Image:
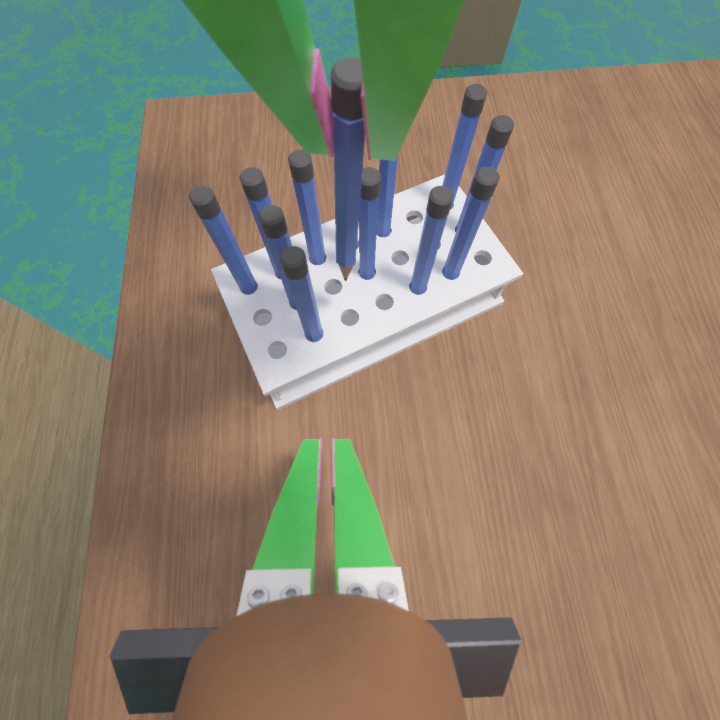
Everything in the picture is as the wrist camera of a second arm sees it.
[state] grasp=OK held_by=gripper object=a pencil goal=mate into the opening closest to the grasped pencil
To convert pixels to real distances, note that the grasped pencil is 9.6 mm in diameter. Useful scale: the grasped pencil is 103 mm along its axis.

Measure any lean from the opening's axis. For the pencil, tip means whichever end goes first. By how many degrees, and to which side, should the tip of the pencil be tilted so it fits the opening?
3° to the right
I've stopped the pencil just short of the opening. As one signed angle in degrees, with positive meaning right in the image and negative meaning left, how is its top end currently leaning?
3°
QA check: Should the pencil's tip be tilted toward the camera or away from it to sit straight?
The tip should be tilted 4° toward the camera.
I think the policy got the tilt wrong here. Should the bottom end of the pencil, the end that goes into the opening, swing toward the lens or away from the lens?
toward
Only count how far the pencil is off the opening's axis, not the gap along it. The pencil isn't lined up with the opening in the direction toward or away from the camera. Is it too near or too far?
Too far
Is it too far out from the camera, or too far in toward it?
Too far out from the camera, 5.1 mm.
